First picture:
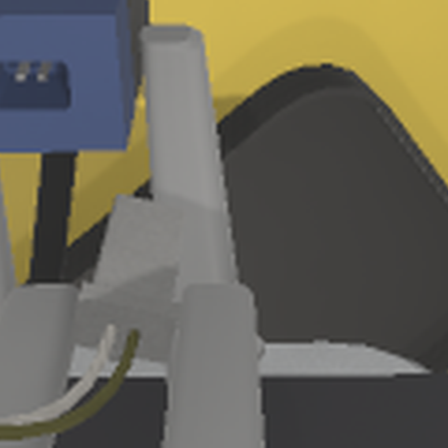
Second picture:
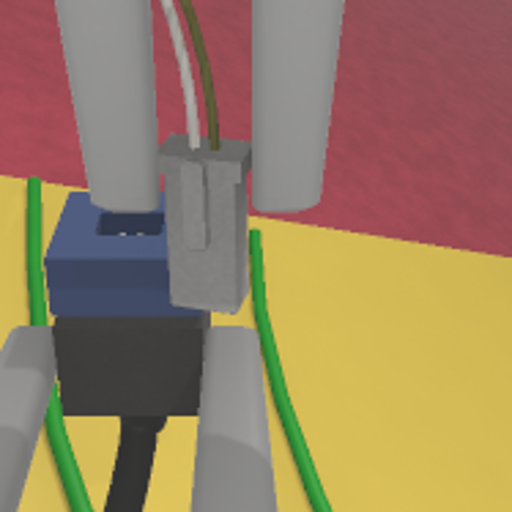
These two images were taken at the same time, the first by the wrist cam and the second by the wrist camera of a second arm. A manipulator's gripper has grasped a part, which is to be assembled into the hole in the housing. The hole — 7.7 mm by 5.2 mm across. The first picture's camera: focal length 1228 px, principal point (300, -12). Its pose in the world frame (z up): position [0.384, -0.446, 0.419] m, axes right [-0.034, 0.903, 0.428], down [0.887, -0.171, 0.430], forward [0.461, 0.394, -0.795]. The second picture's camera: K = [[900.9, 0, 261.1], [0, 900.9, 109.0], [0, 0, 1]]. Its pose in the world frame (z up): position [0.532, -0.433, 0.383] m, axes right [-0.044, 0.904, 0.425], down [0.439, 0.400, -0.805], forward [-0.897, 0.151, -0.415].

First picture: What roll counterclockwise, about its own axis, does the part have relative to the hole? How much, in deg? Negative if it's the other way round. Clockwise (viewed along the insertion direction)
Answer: -15
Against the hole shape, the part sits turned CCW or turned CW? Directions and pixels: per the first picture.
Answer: CW
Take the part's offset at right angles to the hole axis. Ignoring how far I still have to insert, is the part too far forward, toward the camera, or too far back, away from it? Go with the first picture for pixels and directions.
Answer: It's too far back.
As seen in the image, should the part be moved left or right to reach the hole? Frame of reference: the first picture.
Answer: Left
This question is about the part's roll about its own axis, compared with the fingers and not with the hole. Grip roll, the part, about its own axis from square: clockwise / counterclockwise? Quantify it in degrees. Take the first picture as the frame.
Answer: clockwise, 16 deg
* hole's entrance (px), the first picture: (27, 85)
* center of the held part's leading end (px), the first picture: (147, 218)
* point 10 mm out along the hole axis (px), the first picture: (4, 147)
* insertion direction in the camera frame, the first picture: [0.00, -0.44, 0.90]
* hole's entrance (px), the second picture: (130, 223)
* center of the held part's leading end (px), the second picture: (210, 299)
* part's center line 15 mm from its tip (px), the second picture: (205, 164)
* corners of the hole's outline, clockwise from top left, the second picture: (101, 211), (166, 211), (161, 235), (93, 235)
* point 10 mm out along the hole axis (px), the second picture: (125, 146)
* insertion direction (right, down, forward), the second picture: [0.00, 0.91, 0.42]
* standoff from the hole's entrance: 0 mm
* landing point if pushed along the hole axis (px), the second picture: (210, 302)
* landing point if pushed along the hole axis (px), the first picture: (147, 216)
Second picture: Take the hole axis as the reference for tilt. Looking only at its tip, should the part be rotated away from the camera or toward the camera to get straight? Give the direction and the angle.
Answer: Away from the camera, 3°
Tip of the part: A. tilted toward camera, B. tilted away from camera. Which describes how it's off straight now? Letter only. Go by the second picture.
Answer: A
